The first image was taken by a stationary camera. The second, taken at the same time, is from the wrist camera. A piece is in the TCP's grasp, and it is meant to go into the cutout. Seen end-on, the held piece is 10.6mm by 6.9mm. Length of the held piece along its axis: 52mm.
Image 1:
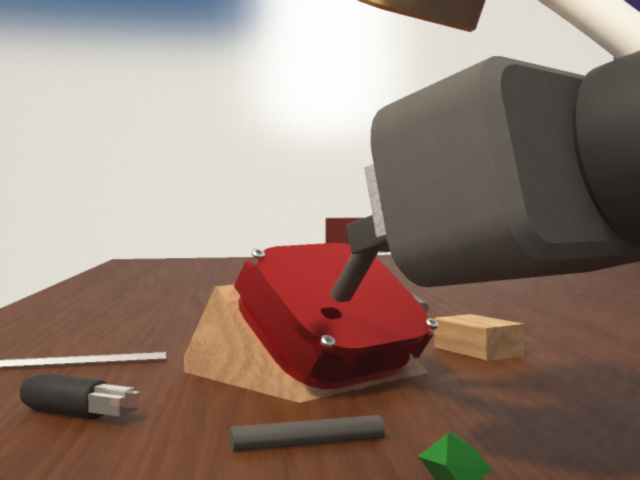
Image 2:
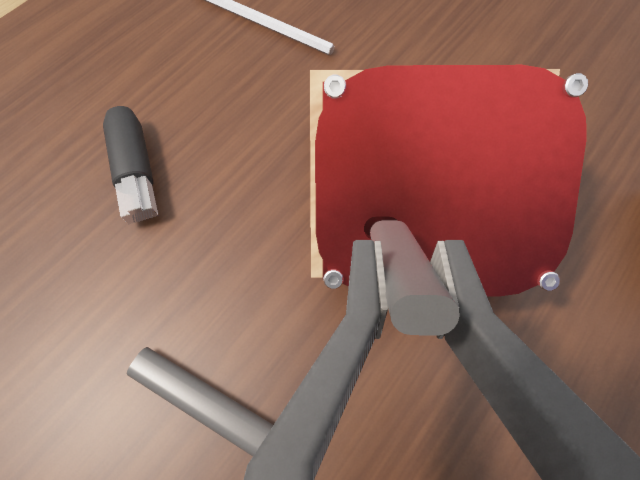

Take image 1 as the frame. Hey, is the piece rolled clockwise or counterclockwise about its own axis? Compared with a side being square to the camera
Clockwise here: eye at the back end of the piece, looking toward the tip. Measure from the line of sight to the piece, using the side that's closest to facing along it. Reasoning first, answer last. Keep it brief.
Across its tip, its midline runs from (336, 290) to (345, 301)
Square to the camera, that would run from (333, 292) to (347, 300)
So it's rolled about 35° clockwise
So: clockwise

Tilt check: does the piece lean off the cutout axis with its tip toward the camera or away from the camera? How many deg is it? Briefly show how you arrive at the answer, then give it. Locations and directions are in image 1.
Tip at (340, 296)
20 mm back along its center line: (360, 260)
If it were straight, that would be at (360, 259)
The difference has a component of 1.0 px toward the camera
At about 1.18 px/mm, that's 1.0 / 1.18 = 0.8 mm
Its back end leans asin(0.8 / 20) = 2° that way, so its tip points away from the camera
So: away, 2°

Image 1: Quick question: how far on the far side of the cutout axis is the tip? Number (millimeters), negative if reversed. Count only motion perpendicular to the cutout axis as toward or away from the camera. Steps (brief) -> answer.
Image 1: tip at (340, 296), cutout at (331, 313)
Image 2: tip at (389, 232), cutout at (382, 228)
Let g be the gap along the axis, d the offset away from image 1's camera, and s the offset to the right in image 1
s ≈ 0.0 mm
In image 1 it looks 8.1 mm out along the axis: 0.84 g + 0.54 d = 8.1
In image 2 it looks 1.2 mm across the axis (right is positive): 1.0 d + 0.09 s = 1.2
Solving: g = 8.9 mm, d = 1.2 mm
So: 1.2

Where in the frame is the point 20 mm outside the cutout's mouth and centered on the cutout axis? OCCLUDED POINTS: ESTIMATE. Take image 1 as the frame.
(351, 277)

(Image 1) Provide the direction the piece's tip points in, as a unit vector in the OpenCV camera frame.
[-0.40, 0.76, 0.52]

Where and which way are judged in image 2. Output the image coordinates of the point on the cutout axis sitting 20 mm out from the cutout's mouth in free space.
(391, 245)

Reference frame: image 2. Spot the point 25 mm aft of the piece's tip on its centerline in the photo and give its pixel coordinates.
(401, 261)

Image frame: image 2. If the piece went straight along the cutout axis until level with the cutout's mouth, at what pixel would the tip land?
(385, 226)

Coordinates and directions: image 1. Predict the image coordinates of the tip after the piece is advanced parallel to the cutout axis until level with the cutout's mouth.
(332, 311)

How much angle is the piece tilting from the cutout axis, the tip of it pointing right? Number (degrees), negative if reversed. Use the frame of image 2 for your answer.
2

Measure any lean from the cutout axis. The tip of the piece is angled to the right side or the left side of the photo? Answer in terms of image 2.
It is angled to the right side.
